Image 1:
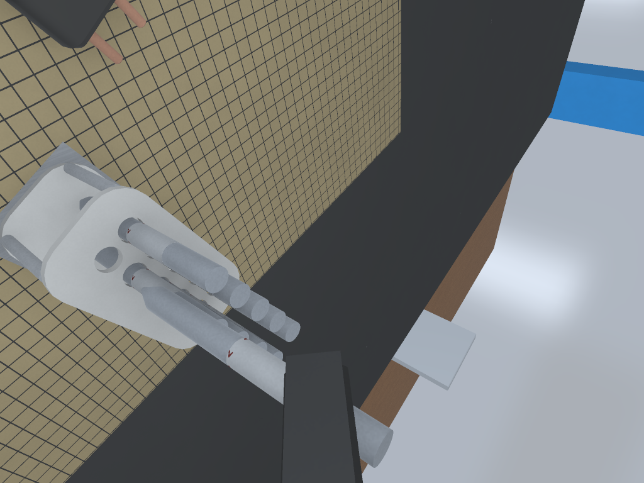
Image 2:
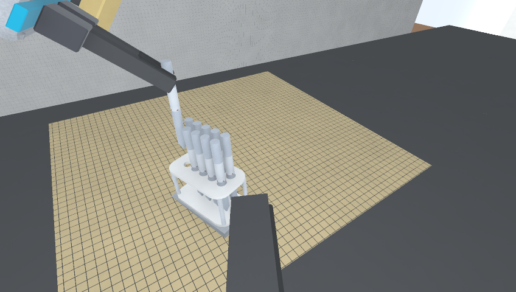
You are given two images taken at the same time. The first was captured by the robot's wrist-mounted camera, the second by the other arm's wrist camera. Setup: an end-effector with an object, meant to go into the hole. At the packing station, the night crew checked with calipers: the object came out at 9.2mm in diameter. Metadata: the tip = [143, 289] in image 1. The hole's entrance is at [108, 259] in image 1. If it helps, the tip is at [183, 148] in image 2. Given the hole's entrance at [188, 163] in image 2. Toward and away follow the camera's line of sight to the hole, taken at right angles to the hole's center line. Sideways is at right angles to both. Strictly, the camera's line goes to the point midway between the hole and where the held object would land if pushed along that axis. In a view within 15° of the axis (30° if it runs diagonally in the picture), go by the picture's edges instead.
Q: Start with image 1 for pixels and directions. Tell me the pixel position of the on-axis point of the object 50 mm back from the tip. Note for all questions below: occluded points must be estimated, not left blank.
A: [241, 354]
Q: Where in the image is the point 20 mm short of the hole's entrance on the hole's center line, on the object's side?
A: [135, 278]
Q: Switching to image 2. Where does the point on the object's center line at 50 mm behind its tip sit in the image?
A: [175, 108]
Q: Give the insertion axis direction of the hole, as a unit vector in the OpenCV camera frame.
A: [0.04, 0.82, 0.57]
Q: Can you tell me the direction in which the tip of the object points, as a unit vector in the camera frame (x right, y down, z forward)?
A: [0.00, 0.81, 0.58]
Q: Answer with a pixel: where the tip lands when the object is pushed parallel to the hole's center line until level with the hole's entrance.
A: [188, 165]
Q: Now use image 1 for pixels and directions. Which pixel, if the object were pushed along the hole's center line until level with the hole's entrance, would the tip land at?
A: [110, 265]
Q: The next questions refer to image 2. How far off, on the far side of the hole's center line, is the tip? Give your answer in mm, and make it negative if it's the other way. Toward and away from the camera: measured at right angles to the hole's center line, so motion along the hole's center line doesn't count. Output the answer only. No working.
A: -2.6
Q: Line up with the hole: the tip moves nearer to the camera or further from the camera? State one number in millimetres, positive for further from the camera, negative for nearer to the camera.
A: 2.6
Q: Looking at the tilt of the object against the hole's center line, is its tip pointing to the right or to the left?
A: Left
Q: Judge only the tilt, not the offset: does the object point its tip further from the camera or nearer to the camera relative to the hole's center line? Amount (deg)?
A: Further, 1.6 deg
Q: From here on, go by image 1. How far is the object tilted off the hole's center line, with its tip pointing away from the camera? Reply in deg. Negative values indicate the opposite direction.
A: -2.3
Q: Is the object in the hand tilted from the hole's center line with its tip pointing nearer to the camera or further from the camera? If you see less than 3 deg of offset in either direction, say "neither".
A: neither
